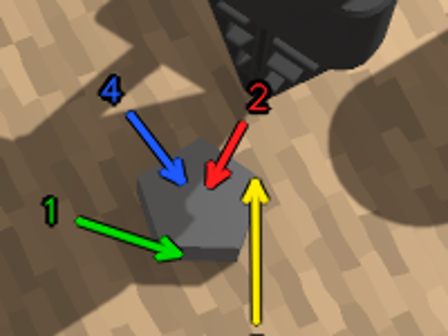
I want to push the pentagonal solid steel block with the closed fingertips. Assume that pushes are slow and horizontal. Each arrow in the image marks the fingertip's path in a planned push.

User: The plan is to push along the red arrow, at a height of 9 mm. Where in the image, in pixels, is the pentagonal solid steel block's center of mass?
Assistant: (199, 204)

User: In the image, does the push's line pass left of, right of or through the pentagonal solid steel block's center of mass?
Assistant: Through it

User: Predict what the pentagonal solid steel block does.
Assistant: It slides along with almost no turn.
